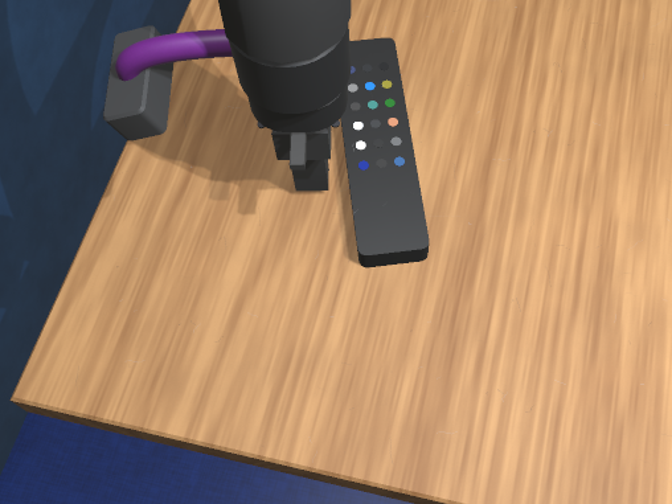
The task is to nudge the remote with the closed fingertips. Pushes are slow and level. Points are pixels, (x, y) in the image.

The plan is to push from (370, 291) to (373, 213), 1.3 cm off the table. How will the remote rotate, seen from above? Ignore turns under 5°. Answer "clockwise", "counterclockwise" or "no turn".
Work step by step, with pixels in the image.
In the image, it goes mostly up.
The center of mass is at (377, 146).
The push's line passes through the center of mass.
Pushing up, through the center of mass, slides it with almost no turn.
Answer: no turn
